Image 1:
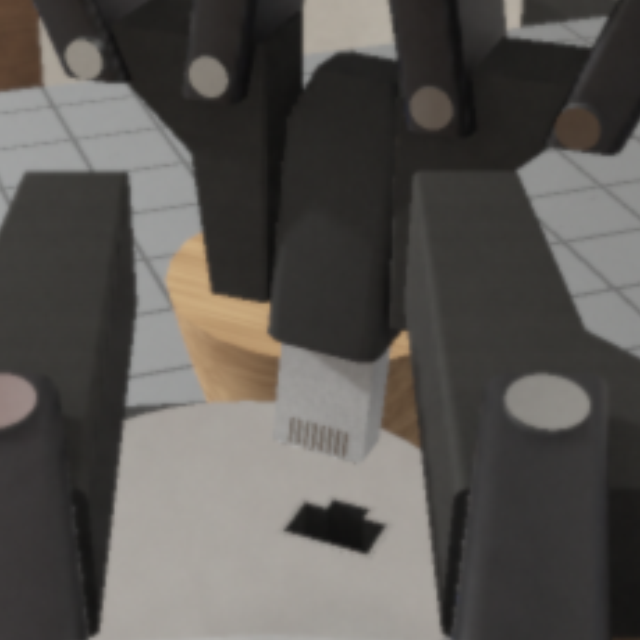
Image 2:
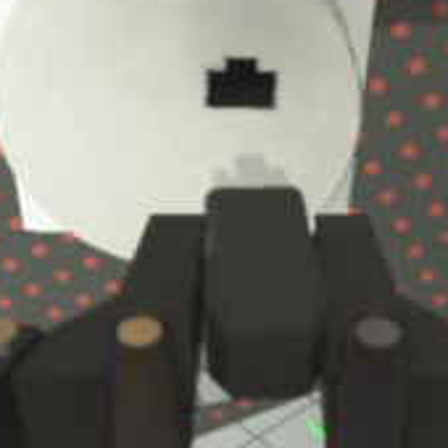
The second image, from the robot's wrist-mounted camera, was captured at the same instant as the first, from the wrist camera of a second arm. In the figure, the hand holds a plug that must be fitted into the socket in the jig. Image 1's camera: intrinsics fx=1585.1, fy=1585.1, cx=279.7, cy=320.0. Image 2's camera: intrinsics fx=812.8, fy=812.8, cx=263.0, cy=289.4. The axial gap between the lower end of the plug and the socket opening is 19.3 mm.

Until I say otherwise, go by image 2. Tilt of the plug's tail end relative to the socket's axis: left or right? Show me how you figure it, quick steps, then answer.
Tip at (248, 186)
30 mm back along its center line: (259, 283)
If it were straight, that would be at (251, 305)
The difference has a component of 8.9 px right
At about 7.7 px/mm, that's 8.9 / 7.7 = 1.2 mm
Its tail end leans asin(1.2 / 30) = 2° that way, so its tip points left
=> Right
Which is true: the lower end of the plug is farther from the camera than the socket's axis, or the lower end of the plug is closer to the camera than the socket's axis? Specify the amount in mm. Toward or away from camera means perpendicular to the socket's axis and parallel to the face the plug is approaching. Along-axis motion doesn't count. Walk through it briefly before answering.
Image 2: tip at (248, 186), socket at (241, 89)
Image 1: tip at (325, 441), socket at (335, 528)
Let g be the gap along the axis, d the offset away from image 2's camera, and s the offset to the right in image 2
s ≈ 1.1 mm
In image 2 it looks 15.0 mm out along the axis: 0.42 g + 0.91 d - 0.01 s = 15.0
In image 1 it looks 10.5 mm out along the axis: 0.79 g - 0.58 d - 0.2 s = 10.5
Solving: g = 19.2 mm, d = 7.6 mm
=> 7.6 mm farther
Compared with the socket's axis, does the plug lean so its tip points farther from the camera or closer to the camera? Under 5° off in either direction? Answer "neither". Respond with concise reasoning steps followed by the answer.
Tip at (248, 186)
30 mm back along its center line: (259, 283)
If it were straight, that would be at (251, 305)
The difference has a component of 21.3 px closer to the camera
At about 6.0 px/mm, that's 21.3 / 6.0 = 3.6 mm
Its tail end leans asin(3.6 / 30) = 7° that way, so its tip points farther from the camera
=> Farther
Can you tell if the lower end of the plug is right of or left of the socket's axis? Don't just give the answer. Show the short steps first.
Tip at (248, 186), socket at (241, 89)
Gap along the axis ≈ 19.3 mm
Pushed straight in, it lands at (247, 129)
Its miss has a component of 6.4 px right
Scale that way ≈ 5.69 px/mm
Offset = 6.4 / 5.69 = 1.1 mm
=> Right
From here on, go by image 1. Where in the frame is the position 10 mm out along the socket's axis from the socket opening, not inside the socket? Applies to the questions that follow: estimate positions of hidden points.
(337, 467)
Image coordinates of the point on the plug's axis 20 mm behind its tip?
(342, 294)
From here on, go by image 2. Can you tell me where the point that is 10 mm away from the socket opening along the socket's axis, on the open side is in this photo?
(241, 115)
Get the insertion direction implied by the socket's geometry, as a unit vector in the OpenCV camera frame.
[-0.02, -0.62, 0.78]
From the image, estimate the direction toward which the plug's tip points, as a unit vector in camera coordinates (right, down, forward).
[-0.06, -0.52, 0.85]
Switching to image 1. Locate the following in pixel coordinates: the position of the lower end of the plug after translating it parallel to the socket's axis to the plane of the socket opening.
(322, 564)
